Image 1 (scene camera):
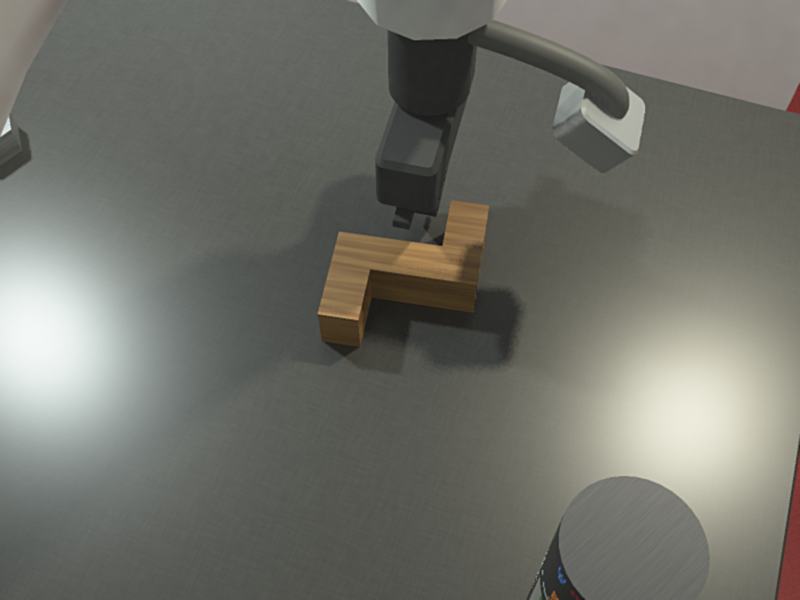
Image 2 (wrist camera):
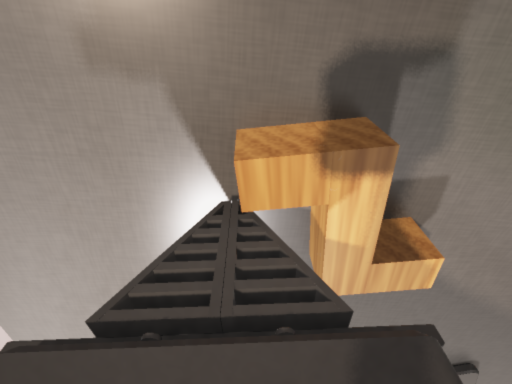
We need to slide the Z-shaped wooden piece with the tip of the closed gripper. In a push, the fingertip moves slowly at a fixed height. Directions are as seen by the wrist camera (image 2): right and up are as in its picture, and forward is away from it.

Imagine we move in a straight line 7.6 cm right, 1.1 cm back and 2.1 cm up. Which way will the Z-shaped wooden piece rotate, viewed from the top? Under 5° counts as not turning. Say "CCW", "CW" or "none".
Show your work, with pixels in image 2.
The push goes from (233, 213) to (403, 169).
In image 2, it goes mostly right.
The center of mass is at (341, 215). Projected to the push's height, it's at (338, 208).
The push's line passes above the center of mass.
Pushing right, above the center of mass, turns it clockwise.
Answer: CW
